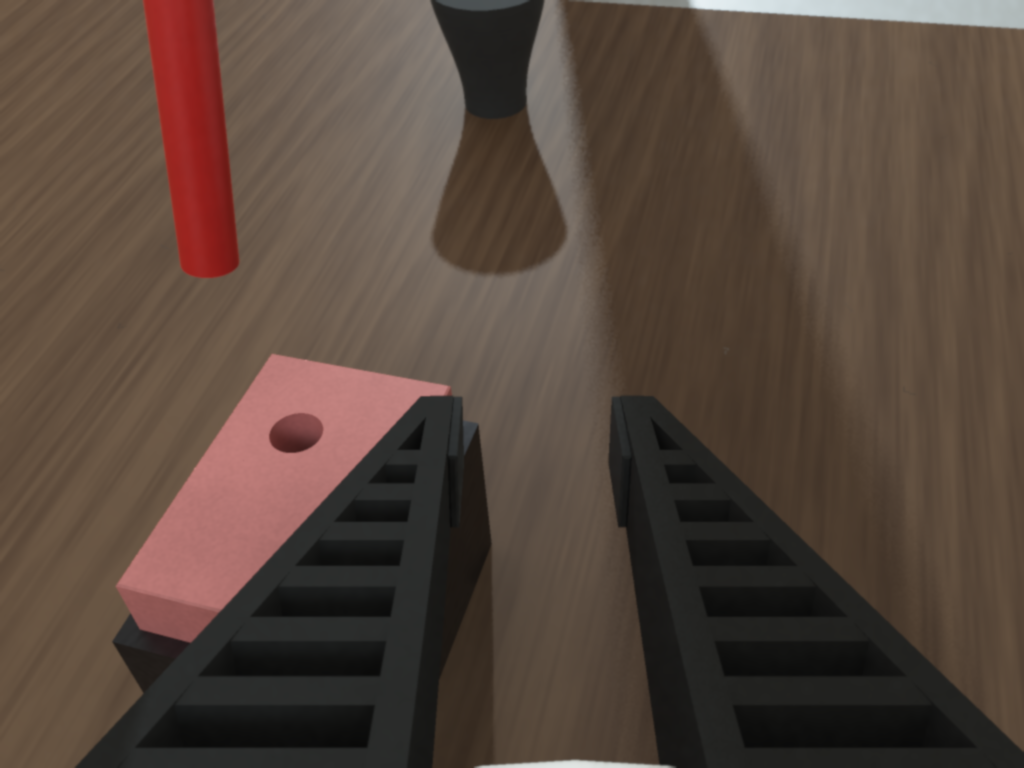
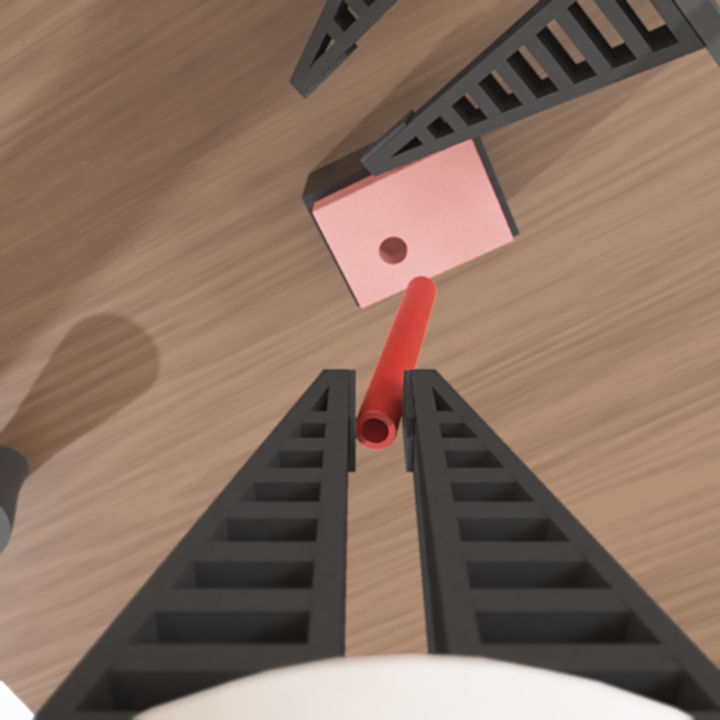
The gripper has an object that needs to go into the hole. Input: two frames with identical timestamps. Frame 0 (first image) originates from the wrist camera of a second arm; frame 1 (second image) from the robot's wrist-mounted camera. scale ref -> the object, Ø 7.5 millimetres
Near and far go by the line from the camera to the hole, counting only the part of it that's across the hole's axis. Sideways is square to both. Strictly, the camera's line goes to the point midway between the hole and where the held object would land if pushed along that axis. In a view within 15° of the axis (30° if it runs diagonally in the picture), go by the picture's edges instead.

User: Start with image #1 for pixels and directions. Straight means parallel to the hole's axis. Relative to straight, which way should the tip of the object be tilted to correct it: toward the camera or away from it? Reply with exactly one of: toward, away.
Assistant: away

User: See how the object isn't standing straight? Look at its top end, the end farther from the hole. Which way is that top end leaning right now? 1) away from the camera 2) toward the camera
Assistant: 1

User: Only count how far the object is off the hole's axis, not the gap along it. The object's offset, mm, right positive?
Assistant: -4 mm

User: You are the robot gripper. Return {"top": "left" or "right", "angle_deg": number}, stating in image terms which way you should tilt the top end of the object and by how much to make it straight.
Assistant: {"top": "left", "angle_deg": 9}

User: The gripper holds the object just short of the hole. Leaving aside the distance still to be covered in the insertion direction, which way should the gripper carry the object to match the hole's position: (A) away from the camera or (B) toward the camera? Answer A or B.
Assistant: A
